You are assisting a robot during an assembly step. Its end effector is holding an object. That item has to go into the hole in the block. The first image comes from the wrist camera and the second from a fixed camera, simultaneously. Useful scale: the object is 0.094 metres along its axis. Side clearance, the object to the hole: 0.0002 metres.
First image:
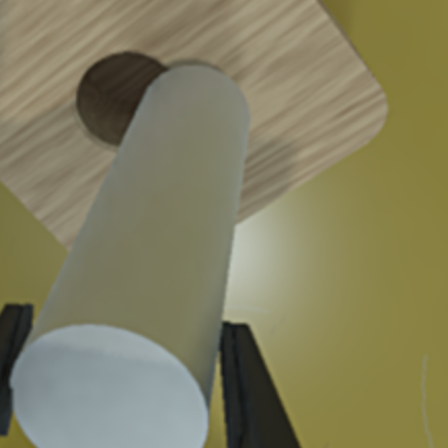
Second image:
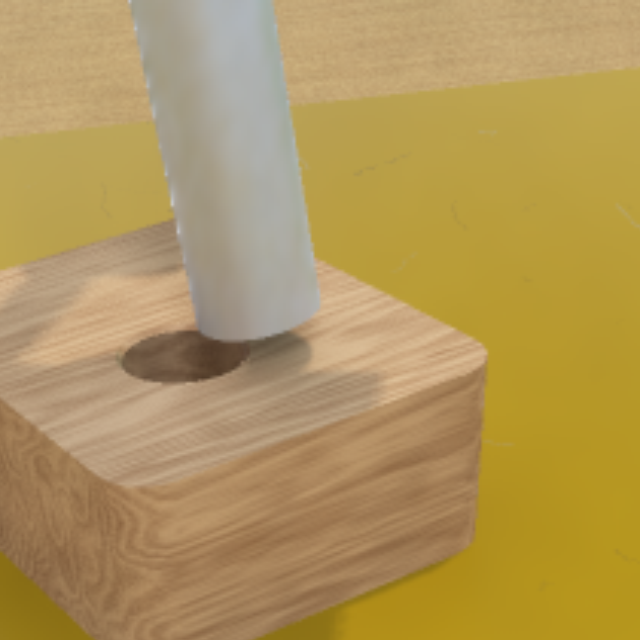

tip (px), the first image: (194, 117)
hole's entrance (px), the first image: (127, 103)
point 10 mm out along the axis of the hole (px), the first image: (125, 120)
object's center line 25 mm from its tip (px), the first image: (180, 164)
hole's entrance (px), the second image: (182, 352)
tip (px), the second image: (258, 313)
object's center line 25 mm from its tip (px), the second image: (236, 193)
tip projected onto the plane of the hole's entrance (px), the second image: (259, 351)
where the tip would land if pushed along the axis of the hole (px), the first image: (193, 102)

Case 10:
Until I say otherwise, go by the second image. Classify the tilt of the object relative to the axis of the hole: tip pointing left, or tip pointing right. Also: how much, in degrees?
8 degrees right

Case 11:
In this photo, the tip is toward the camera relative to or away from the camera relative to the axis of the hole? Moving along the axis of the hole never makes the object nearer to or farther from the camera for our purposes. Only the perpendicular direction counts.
toward

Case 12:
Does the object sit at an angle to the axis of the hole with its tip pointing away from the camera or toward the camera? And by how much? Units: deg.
2 degrees toward

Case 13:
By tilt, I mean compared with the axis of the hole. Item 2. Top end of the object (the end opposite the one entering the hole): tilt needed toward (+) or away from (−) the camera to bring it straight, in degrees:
2°

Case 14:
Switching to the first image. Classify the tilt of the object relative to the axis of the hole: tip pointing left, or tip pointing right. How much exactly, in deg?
9 degrees right

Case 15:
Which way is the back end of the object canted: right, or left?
It's canted left.

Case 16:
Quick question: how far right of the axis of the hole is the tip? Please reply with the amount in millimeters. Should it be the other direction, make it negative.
16.0

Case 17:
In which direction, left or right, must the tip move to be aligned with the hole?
left
